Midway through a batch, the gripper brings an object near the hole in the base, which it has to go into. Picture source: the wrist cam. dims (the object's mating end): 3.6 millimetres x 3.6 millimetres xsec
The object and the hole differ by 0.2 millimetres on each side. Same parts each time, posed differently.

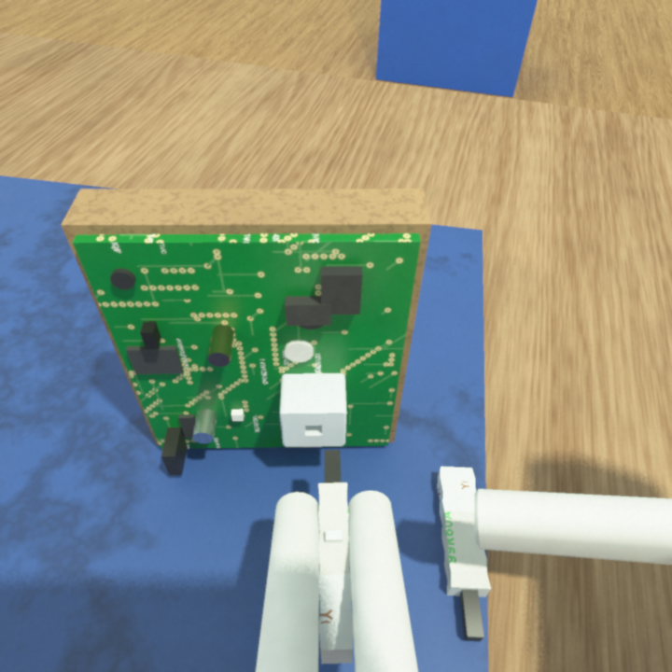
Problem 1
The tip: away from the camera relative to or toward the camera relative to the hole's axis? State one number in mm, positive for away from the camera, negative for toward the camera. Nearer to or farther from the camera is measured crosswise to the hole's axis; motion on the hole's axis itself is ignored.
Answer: -0.2
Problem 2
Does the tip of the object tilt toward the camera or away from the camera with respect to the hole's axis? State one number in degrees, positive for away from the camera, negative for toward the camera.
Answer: 2
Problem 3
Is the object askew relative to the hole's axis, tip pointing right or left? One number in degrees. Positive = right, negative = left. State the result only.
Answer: 0
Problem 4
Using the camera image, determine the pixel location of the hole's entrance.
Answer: (313, 430)
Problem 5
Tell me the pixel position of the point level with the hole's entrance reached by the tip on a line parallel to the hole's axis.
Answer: (331, 429)

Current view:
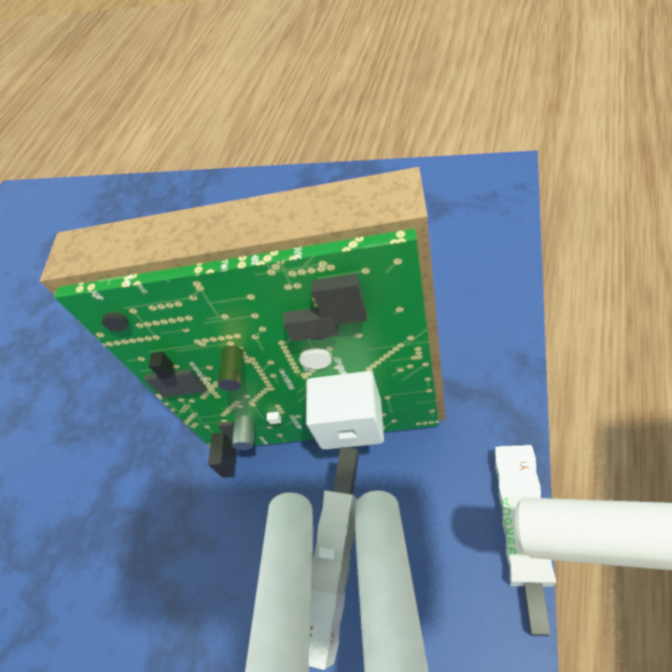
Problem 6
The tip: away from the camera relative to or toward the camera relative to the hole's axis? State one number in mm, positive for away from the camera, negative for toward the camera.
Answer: -1.0
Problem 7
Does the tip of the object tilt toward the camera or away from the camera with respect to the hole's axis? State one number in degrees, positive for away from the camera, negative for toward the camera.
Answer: -11
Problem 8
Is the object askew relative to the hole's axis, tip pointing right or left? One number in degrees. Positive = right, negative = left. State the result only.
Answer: 12
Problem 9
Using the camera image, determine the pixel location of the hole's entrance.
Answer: (346, 434)
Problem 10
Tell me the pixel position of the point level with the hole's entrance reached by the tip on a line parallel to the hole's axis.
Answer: (349, 432)

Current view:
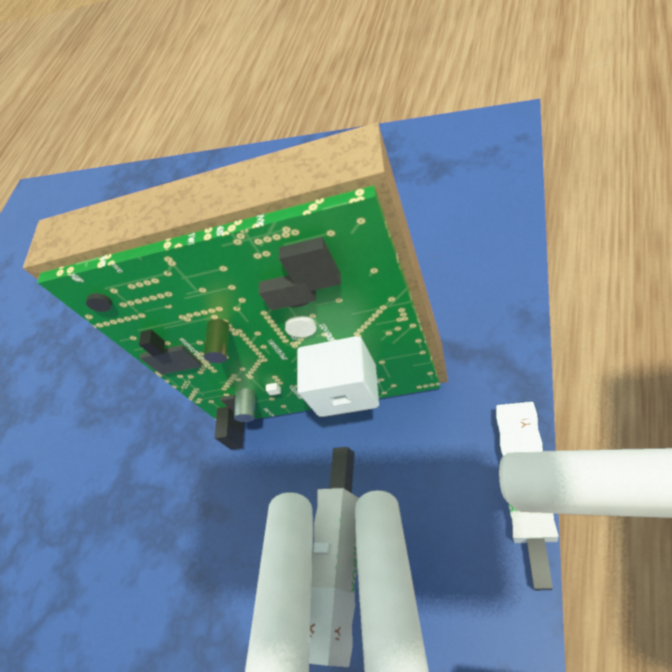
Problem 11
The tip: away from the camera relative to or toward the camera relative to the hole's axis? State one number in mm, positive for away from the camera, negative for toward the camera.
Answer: 4.0
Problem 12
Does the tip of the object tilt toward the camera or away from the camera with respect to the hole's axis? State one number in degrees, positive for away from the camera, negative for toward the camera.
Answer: -1
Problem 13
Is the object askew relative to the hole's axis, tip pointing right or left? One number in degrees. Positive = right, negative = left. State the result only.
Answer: 7
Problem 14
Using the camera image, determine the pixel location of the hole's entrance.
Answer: (339, 400)
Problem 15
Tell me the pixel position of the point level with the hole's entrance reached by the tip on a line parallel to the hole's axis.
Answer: (341, 407)
